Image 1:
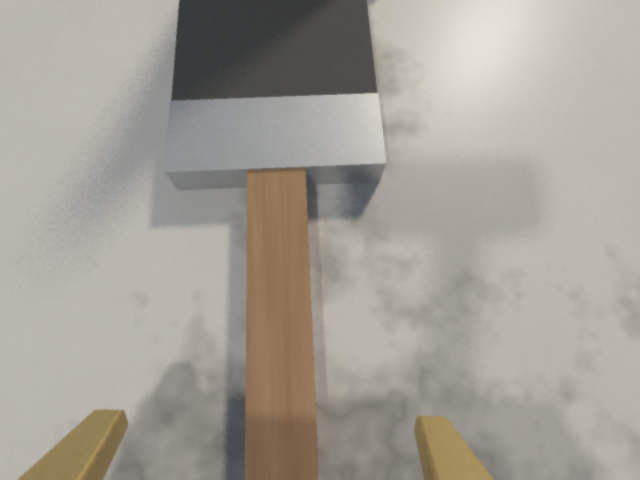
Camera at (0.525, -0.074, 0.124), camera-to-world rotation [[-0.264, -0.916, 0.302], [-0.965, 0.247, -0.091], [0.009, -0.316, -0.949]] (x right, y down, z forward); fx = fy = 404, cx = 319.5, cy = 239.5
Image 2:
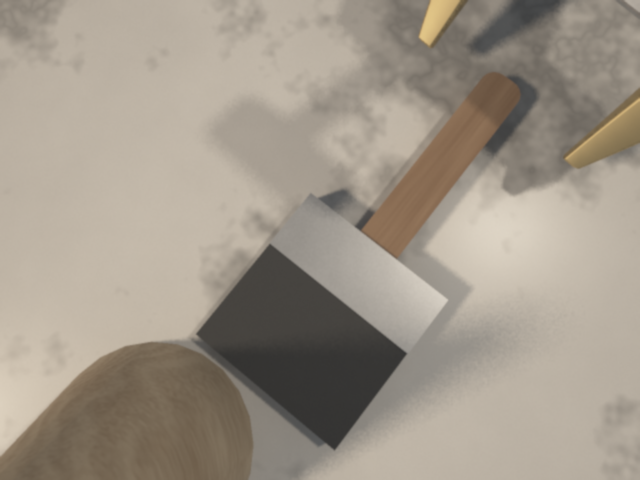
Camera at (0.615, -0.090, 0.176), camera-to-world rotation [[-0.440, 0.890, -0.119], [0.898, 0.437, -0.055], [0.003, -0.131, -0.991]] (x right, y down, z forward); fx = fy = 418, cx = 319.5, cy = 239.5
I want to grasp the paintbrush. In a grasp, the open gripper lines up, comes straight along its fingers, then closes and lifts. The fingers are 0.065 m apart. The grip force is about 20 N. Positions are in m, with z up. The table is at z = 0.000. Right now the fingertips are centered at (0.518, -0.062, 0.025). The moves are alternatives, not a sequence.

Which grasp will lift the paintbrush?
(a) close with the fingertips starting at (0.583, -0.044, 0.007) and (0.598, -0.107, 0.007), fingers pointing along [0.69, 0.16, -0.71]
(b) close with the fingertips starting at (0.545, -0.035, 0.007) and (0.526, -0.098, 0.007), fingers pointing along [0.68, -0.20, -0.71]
(b)
